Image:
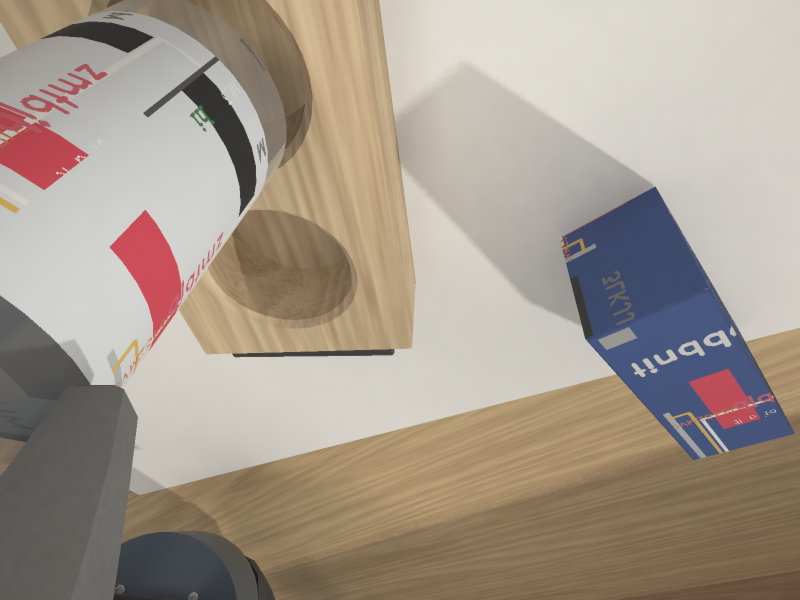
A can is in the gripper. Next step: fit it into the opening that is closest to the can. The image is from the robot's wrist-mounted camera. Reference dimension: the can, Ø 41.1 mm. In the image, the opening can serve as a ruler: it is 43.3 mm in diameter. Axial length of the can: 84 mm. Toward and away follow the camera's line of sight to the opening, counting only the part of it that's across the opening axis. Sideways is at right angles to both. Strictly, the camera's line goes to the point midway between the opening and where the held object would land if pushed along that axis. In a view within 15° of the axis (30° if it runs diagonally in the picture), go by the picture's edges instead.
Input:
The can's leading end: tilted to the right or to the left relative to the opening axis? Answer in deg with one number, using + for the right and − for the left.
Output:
6
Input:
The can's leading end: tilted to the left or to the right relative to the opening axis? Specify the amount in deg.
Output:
Right, 6°
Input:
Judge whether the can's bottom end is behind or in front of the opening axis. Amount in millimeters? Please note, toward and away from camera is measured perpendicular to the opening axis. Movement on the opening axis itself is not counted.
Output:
Behind, 0.8 mm
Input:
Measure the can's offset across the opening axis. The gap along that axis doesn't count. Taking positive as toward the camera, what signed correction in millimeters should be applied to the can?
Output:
+0.8 mm
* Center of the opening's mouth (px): (203, 85)
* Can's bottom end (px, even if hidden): (194, 104)
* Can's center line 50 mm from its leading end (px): (26, 252)
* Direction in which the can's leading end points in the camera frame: [0.18, -0.69, 0.70]
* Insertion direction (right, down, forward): [0.06, -0.72, 0.70]
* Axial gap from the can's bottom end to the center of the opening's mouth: 6.8 mm
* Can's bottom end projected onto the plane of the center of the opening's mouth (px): (205, 90)
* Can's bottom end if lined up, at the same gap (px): (192, 98)
